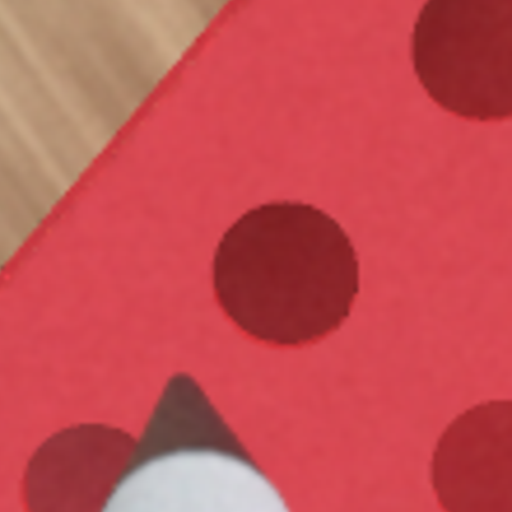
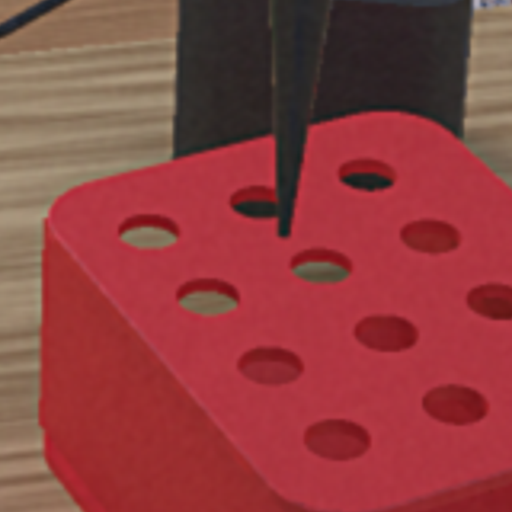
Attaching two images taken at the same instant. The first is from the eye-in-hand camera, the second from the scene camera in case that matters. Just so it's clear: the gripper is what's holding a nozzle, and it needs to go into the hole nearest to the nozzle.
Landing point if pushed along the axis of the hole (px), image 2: (275, 390)
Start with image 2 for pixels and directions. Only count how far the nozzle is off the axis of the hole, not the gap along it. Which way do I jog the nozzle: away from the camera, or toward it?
away
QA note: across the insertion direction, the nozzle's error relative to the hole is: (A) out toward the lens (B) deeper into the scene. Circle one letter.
A
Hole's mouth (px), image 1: (285, 276)
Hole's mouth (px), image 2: (270, 365)
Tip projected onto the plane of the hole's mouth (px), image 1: (200, 316)
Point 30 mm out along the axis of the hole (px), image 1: (275, 352)
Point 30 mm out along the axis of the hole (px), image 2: (280, 193)
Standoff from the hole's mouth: 27 mm
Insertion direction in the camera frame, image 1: [0.03, -0.34, 0.94]
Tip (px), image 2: (283, 235)
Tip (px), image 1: (181, 389)
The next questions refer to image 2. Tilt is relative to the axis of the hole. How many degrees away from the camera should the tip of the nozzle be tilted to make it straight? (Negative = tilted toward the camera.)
4°
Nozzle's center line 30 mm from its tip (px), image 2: (297, 47)
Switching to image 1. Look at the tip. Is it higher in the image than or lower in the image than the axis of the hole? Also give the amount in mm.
Lower, 3 mm
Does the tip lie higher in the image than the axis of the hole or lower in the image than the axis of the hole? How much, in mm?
Lower, 3 mm
